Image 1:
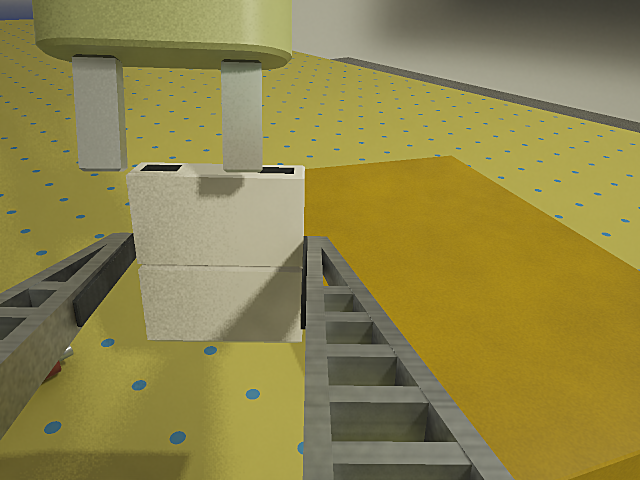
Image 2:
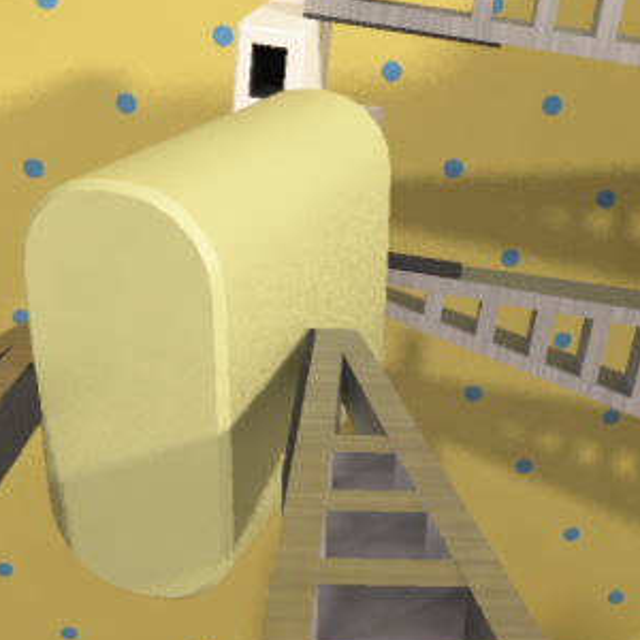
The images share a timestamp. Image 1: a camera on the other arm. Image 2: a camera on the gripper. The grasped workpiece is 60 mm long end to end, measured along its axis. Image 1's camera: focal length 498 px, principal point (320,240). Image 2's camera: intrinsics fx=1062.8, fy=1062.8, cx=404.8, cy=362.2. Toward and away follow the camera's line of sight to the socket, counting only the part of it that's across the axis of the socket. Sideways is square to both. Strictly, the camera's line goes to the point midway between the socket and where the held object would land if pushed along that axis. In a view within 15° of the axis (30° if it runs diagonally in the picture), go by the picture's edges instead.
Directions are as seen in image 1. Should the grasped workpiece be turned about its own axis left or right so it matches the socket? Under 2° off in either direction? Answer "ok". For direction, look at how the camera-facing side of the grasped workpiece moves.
left
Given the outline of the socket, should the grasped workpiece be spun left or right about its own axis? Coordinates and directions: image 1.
left
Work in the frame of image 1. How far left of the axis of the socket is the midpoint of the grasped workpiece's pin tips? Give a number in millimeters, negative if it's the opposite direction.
8
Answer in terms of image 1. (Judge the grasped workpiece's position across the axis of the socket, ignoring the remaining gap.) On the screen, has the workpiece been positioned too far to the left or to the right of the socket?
It has been positioned too far to the left.
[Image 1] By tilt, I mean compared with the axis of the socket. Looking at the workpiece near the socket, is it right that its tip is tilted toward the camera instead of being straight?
Yes
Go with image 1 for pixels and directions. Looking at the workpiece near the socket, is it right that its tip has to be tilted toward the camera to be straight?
No
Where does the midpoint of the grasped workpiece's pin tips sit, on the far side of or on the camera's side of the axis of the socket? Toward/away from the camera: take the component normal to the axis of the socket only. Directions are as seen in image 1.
camera's side
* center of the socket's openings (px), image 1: (219,169)
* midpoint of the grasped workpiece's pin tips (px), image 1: (174,171)
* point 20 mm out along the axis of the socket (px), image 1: (212,58)
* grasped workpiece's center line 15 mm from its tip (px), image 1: (171,75)
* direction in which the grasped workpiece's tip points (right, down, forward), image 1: [-0.01, 0.99, 0.16]
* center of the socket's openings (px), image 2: (260,156)
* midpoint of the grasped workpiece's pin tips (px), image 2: (364,213)
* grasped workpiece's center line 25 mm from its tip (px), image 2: (292,273)
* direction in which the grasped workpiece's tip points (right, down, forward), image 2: [0.29, -0.39, 0.88]
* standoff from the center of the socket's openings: 3 mm
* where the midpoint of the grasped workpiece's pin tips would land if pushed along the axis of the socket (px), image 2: (366,205)
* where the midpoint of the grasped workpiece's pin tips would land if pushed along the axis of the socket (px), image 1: (176,192)
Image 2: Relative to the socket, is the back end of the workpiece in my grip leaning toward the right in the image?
No
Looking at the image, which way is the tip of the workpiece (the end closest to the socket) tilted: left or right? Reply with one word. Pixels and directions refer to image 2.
right
